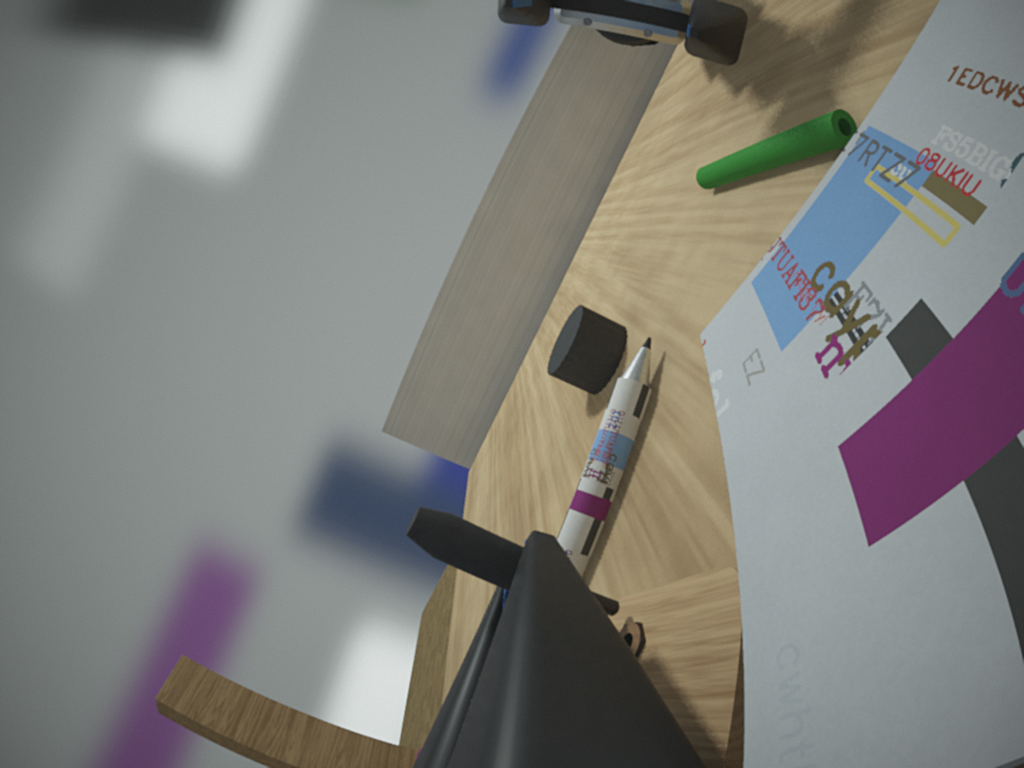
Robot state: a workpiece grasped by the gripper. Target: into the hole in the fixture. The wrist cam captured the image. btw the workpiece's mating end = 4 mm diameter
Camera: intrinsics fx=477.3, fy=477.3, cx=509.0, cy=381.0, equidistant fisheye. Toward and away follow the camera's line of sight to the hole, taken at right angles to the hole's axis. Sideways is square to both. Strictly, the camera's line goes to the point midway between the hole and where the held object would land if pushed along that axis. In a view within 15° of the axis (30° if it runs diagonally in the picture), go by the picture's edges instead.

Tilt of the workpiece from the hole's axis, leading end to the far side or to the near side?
far side

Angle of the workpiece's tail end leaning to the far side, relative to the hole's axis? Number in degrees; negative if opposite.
-2

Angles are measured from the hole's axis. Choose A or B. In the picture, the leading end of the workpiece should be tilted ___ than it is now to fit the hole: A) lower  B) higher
B

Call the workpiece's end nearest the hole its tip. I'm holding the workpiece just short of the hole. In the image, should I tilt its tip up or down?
Up

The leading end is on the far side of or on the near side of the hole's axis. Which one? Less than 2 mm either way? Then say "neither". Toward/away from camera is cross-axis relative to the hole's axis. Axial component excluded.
far side
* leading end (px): [616, 609]
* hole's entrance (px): [627, 642]
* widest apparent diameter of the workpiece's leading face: 12 px
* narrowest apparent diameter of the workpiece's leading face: 6 px
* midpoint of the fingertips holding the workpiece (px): [525, 557]
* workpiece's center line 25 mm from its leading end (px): [525, 573]
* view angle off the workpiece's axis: 58 deg
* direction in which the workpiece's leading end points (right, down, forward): [0.87, 0.48, 0.14]
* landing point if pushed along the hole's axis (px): [623, 611]
